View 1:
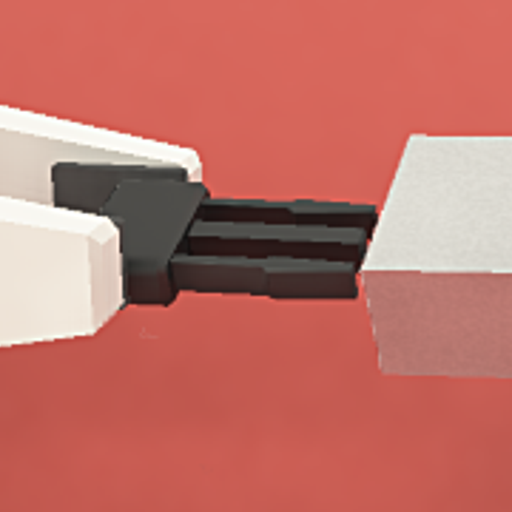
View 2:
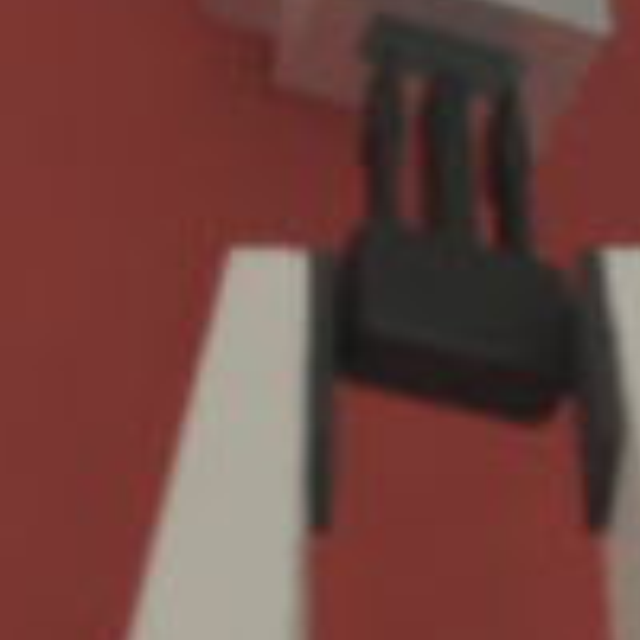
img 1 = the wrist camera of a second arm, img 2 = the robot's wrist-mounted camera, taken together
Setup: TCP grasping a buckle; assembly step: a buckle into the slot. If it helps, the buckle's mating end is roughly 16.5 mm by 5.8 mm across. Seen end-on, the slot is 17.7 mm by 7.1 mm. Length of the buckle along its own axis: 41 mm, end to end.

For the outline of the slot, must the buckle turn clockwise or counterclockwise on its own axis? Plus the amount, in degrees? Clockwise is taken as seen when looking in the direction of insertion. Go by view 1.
1° clockwise
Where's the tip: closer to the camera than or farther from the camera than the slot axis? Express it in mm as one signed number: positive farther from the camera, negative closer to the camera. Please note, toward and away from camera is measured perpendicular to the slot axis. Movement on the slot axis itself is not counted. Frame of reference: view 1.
0.2
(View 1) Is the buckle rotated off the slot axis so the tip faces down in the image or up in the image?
Down
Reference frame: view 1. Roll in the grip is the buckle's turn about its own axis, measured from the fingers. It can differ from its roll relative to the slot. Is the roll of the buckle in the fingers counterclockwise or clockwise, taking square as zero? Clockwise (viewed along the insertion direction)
Clockwise
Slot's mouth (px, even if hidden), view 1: (394, 250)
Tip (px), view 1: (366, 251)
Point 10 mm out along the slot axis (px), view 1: (328, 249)
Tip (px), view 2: (441, 87)
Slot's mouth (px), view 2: (442, 59)
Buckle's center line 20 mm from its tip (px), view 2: (448, 219)
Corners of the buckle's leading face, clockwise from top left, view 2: (383, 46), (519, 85), (498, 127), (363, 89)
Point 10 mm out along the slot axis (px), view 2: (443, 122)
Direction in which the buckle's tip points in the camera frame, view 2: [0.00, -0.66, 0.75]
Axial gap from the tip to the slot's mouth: 4.3 mm
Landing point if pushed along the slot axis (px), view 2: (441, 60)
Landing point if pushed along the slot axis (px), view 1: (394, 252)
